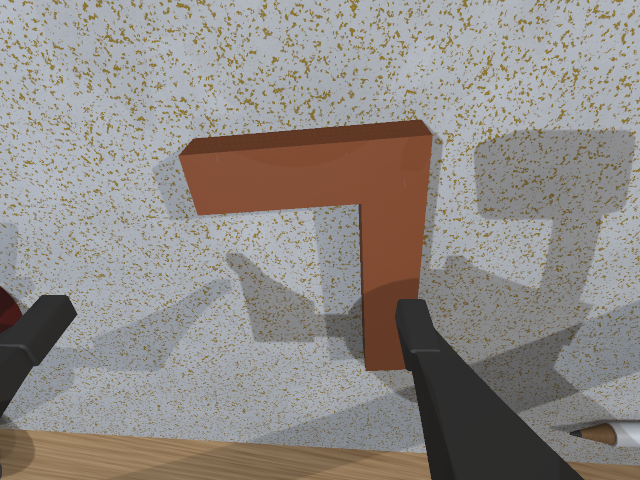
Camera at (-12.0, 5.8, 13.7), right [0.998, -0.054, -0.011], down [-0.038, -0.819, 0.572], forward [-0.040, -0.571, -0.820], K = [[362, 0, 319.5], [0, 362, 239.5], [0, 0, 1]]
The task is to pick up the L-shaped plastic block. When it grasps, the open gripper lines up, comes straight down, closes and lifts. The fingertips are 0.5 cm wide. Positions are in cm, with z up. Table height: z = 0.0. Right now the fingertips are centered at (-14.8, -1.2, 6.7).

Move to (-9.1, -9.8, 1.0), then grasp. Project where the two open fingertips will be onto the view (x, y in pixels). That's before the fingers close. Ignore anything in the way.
(311, 341) and (477, 343)

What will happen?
It's held firmly, and lifts cleanly.
